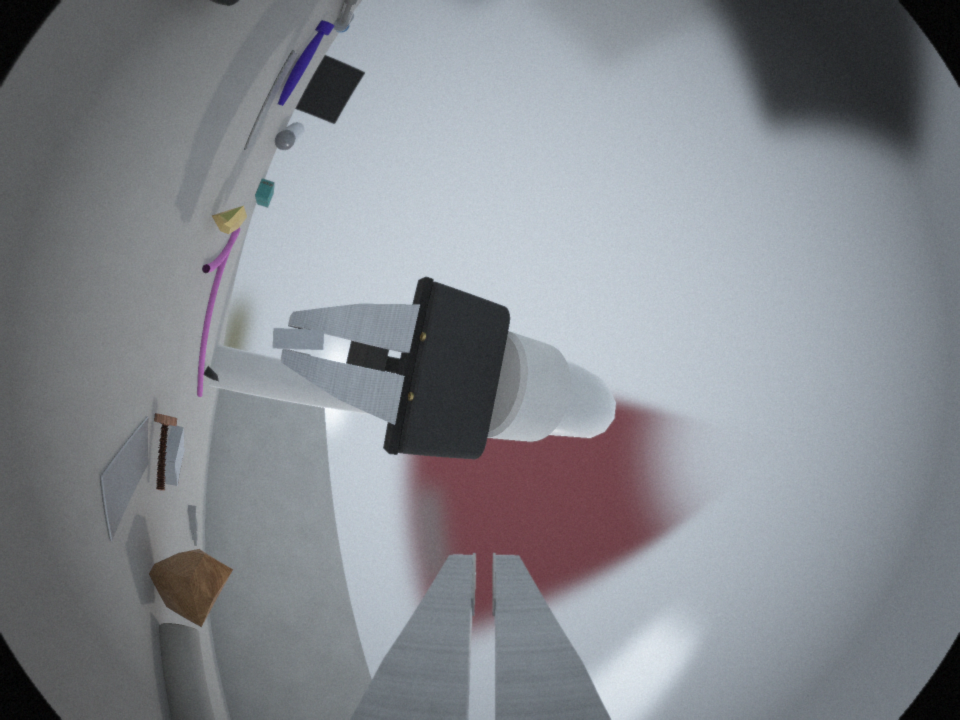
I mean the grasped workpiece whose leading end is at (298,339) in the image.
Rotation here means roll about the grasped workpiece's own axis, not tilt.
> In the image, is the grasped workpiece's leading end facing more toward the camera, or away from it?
toward

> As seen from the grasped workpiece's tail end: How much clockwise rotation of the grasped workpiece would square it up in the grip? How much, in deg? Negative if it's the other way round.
-11

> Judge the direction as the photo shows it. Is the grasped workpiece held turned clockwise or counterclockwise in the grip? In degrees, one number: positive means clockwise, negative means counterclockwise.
-11
